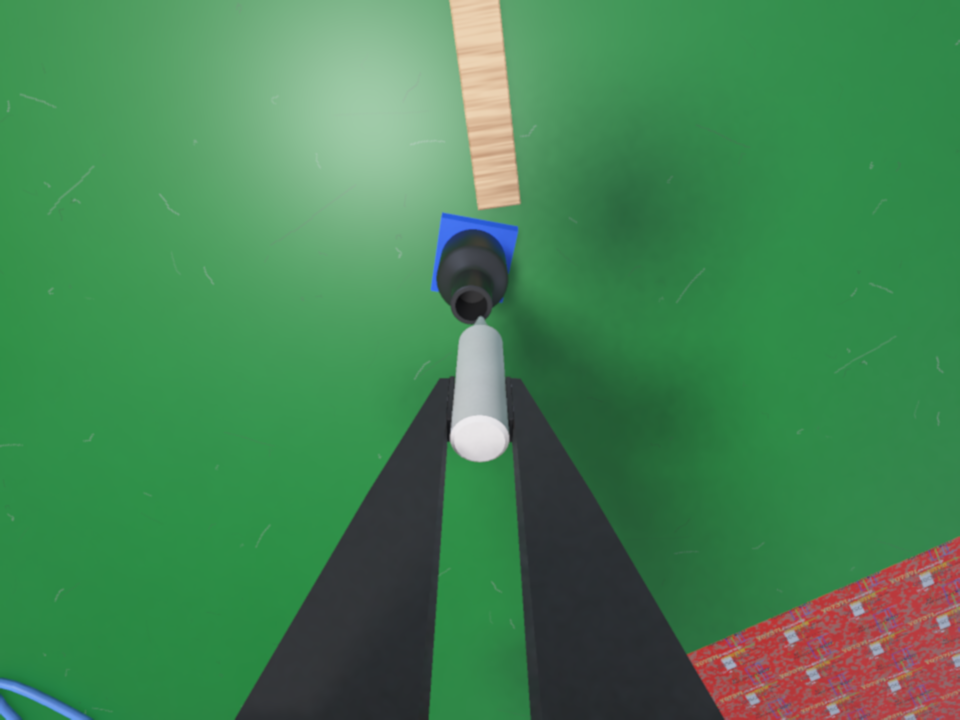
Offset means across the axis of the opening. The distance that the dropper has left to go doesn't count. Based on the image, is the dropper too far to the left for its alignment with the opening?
No

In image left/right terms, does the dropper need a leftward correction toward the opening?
Yes

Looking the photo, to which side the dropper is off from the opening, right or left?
Right

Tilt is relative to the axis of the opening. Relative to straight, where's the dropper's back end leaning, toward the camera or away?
It's leaning away from the camera.

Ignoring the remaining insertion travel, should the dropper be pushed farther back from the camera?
No.

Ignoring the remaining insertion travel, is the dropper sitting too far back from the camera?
Yes.
